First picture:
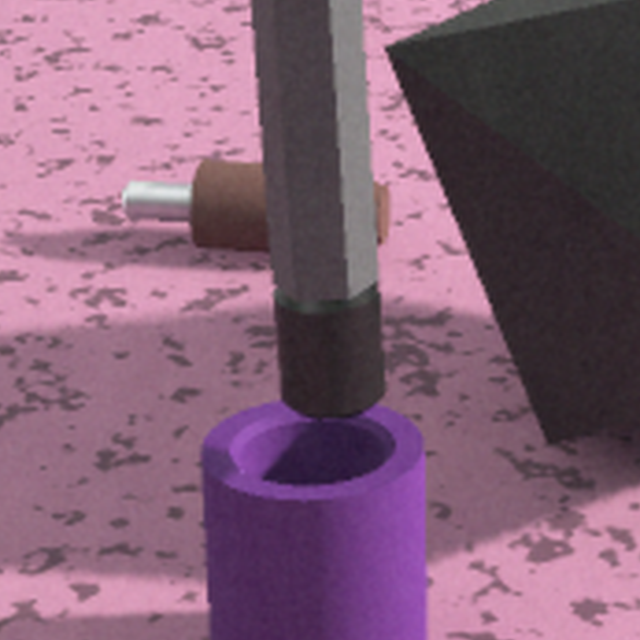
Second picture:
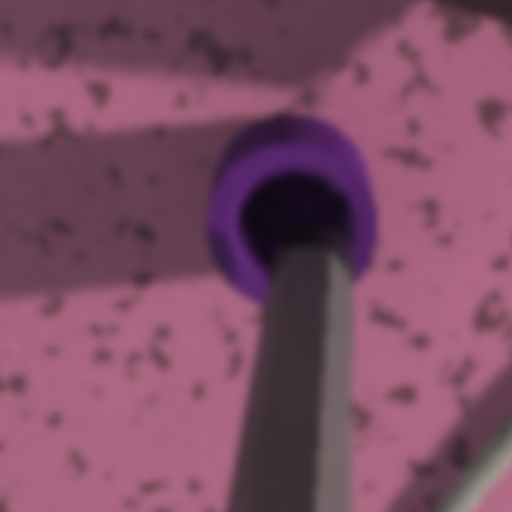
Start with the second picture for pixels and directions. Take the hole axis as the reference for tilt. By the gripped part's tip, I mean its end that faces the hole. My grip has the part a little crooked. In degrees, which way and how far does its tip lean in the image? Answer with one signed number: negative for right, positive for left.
-2°
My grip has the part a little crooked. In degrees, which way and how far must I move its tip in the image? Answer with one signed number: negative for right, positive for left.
2°
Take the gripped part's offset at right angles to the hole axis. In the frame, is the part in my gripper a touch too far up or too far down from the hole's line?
down
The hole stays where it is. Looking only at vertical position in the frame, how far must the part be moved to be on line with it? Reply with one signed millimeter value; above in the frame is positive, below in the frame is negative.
+3.1 mm
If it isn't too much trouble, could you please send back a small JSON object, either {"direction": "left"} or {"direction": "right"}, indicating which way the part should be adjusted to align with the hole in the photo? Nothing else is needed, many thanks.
{"direction": "left"}
